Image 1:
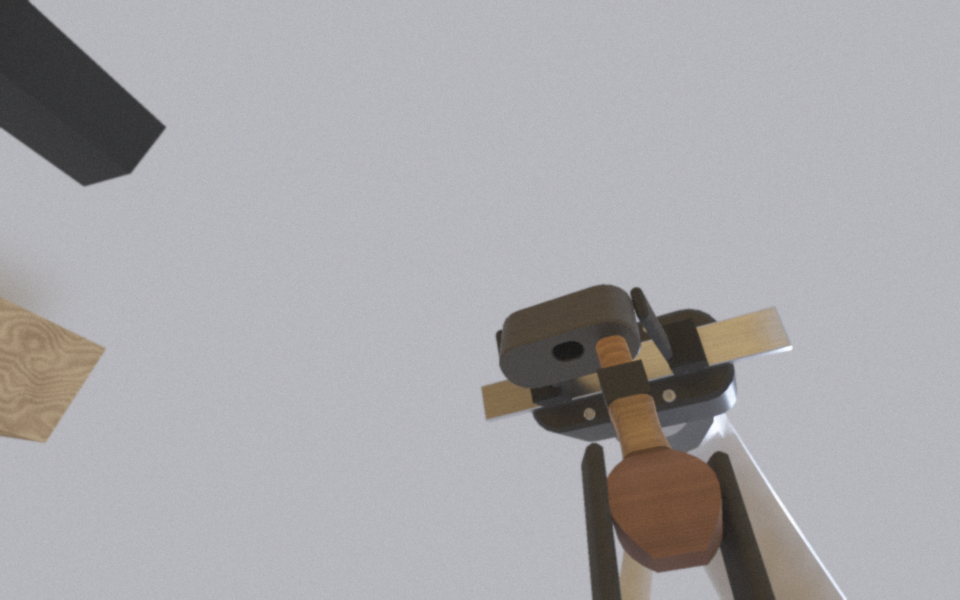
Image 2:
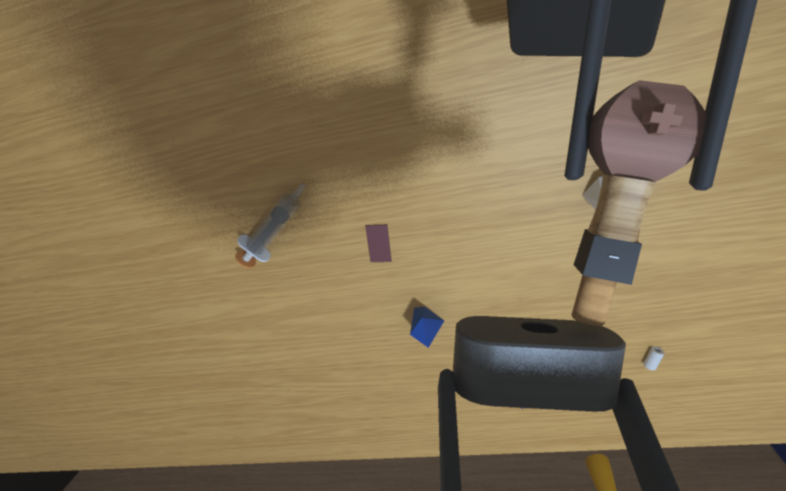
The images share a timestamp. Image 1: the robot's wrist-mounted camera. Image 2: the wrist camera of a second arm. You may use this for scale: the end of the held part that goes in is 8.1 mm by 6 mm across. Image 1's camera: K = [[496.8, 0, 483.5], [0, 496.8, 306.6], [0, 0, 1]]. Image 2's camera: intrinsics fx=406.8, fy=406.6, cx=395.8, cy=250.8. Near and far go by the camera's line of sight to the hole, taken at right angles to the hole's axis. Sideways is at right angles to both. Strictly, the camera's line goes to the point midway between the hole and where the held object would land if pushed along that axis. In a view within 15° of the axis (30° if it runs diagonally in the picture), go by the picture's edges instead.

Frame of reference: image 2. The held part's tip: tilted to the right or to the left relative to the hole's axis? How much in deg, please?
7 deg left
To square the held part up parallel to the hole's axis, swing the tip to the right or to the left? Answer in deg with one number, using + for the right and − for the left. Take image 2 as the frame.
+7
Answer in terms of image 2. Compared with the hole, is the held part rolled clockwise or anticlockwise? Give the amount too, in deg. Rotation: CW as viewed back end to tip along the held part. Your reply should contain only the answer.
9 deg clockwise
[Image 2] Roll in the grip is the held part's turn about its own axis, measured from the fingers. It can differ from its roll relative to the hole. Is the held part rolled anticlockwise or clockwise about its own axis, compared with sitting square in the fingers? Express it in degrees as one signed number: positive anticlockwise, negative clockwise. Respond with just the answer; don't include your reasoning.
+19
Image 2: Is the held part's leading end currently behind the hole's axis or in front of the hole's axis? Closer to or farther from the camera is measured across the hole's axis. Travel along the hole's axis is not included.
behind
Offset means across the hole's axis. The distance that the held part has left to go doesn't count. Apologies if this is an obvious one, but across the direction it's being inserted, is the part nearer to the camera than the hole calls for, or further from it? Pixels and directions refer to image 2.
further
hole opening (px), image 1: [568, 351]
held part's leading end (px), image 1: [610, 344]
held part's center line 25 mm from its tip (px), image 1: [634, 418]
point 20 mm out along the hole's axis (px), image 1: [570, 407]
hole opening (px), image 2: [539, 327]
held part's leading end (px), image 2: [587, 320]
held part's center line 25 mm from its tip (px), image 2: [614, 226]
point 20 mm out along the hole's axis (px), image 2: [547, 251]
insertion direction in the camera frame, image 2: [-0.04, 0.98, 0.19]
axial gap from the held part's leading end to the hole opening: 2.4 mm
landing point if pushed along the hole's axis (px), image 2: [586, 329]
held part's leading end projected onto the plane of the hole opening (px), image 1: [609, 338]
